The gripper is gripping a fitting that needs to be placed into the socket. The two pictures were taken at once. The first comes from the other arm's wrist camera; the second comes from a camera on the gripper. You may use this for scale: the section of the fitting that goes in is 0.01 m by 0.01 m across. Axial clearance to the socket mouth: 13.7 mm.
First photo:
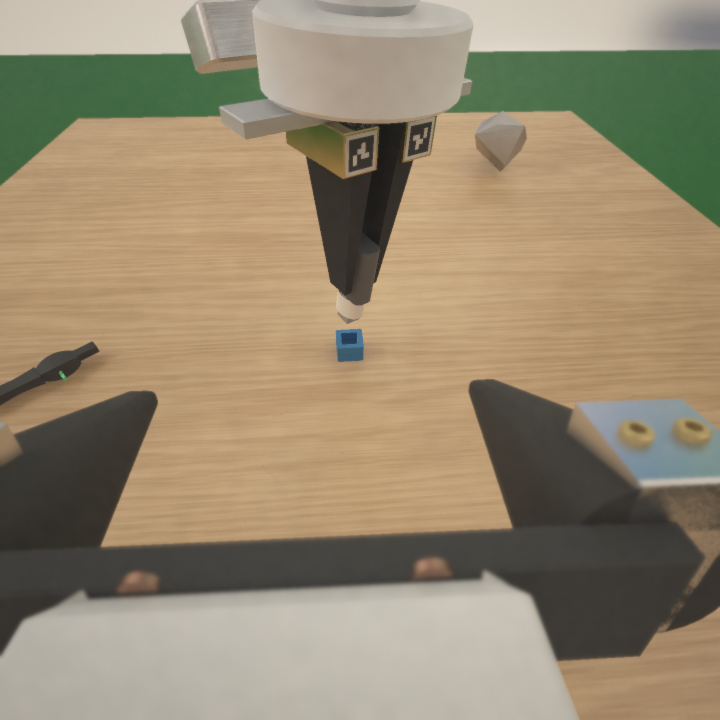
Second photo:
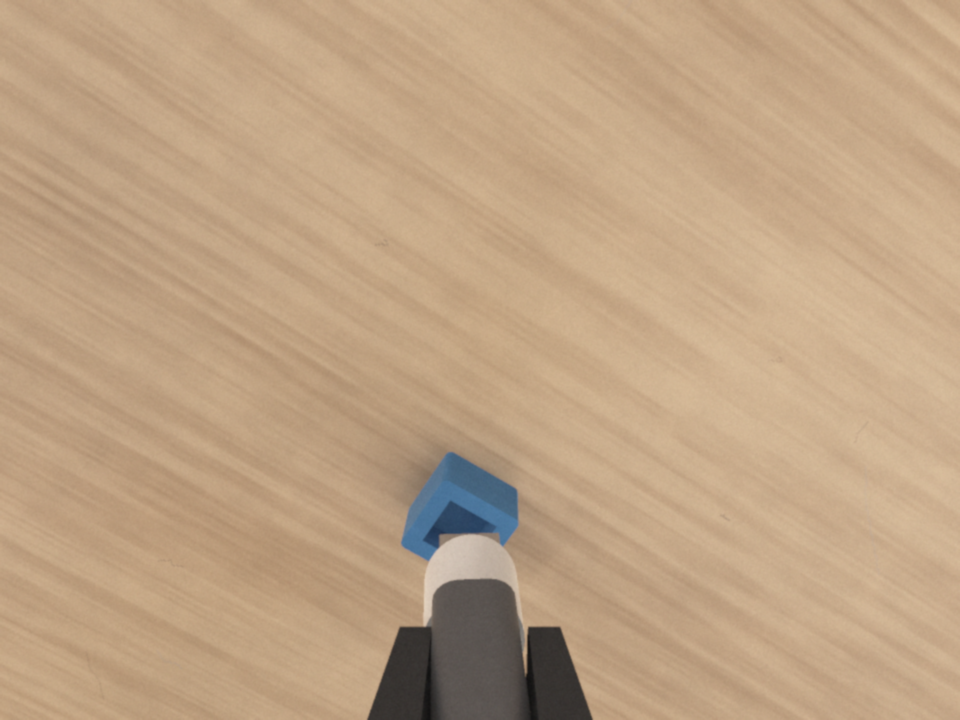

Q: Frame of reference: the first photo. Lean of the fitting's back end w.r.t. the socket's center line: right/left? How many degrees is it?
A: 6.9° right

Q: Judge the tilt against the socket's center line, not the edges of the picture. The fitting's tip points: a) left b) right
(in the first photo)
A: a

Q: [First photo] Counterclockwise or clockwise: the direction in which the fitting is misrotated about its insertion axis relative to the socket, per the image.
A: counterclockwise

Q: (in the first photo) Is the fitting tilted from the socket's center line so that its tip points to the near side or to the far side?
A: Far side

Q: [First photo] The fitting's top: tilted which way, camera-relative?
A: Toward the camera.

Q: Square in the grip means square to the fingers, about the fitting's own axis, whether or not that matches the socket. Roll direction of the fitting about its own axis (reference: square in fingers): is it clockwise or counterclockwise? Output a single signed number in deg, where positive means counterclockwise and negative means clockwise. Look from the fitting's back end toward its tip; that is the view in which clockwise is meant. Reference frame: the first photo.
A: -0.1

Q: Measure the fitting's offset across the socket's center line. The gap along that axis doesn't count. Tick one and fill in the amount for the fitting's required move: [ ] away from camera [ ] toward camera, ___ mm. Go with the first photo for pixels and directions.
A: Toward camera, 4.8 mm

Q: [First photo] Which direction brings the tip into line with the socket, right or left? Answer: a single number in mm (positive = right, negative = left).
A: 0.3

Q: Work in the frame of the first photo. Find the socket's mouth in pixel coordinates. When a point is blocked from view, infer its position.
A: (349, 338)

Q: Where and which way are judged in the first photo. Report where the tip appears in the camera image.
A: (348, 317)

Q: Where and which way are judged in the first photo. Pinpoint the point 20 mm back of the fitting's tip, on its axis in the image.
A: (352, 291)

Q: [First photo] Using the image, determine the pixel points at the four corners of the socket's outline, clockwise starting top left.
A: (340, 333), (356, 332), (358, 343), (341, 344)

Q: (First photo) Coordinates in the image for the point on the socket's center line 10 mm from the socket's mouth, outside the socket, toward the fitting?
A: (349, 326)

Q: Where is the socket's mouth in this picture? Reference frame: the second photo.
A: (459, 533)

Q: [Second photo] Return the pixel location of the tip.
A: (469, 556)

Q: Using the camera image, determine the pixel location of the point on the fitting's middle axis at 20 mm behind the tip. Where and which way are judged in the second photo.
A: (474, 642)

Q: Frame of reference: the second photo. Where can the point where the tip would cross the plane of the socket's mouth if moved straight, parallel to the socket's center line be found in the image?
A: (472, 515)

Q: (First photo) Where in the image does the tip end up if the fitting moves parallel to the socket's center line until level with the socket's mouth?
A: (348, 333)

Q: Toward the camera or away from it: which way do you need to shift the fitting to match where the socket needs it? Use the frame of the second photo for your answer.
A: Away
